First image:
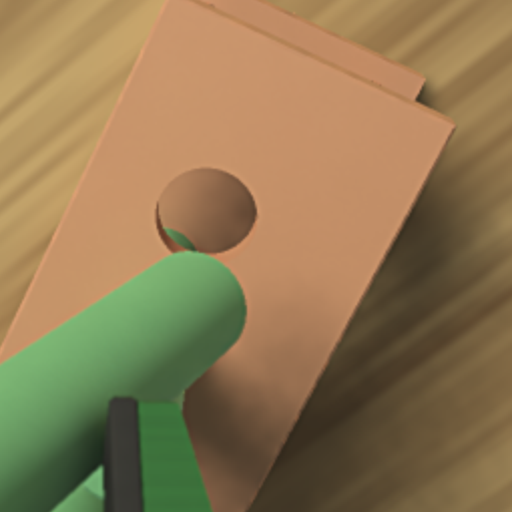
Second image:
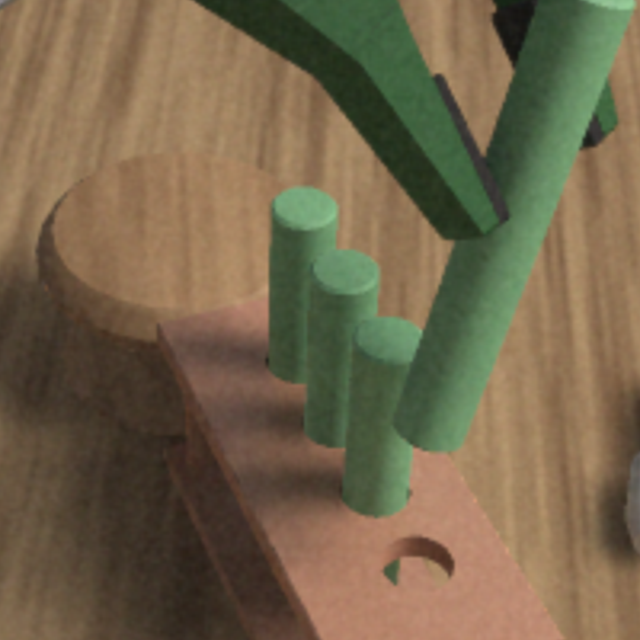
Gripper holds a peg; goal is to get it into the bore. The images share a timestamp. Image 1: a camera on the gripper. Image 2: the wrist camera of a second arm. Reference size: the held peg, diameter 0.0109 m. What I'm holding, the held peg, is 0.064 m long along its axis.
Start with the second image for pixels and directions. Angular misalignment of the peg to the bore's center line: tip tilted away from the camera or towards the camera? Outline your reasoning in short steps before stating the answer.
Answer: If it were straight, the peg would be seen about 46° from end-on
It's seen about 60° from end-on
Its rear end leans 60 - 46 = 14° away from the camera, so its tip points towards the camera
Answer: Towards

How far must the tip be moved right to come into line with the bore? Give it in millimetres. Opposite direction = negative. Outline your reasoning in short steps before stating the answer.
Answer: Tip at [426, 433], bore at [417, 563]
Gap along the axis ≈ 27.4 mm
Pushed straight in, it lands at [411, 558]
Its miss has a component of 6.8 px left
Scale that way ≈ 6.29 px/mm
Offset = 6.8 / 6.29 = 1.1 mm
Answer: 1.1

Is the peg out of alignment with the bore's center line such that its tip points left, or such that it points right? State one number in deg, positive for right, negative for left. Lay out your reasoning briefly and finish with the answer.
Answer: Tip at [426, 433]
50 mm back along its center line: [550, 100]
If it were straight, that would be at [465, 126]
The difference has a component of 83.1 px right
At about 8.3 px/mm, that's 83.1 / 8.3 = 10.0 mm
Its rear end leans asin(10.0 / 50) = 12° that way, so its tip points left
Answer: -12

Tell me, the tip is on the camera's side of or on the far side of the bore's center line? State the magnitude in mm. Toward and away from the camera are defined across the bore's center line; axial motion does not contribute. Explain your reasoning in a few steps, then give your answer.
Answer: The second image: tip at [426, 433], bore at [417, 563]
The first image: tip at [195, 304], bore at [206, 217]
Let g be the gap along the axis, d the offset away from the second image's camera, and s the offset to the right in the second image
s ≈ -1.1 mm
In the second image it looks 18.9 mm out along the axis: 0.66 g + 0.75 d = 18.9
In the first image it looks 0.0 mm across the axis (right is positive): -0.75 d - 0.66 s = 0.0
Solving: g = 27.5 mm, d = 1.0 mm
Answer: 1.0 mm to the far side

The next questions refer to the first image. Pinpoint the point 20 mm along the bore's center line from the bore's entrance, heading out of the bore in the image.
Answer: [199, 267]

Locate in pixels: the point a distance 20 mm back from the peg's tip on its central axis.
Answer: [117, 364]

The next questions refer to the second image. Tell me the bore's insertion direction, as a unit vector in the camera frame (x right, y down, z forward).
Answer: [-0.03, 0.60, 0.80]

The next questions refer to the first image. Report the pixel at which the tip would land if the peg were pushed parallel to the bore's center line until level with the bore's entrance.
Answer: [204, 229]

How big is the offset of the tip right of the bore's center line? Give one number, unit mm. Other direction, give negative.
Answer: 0.0
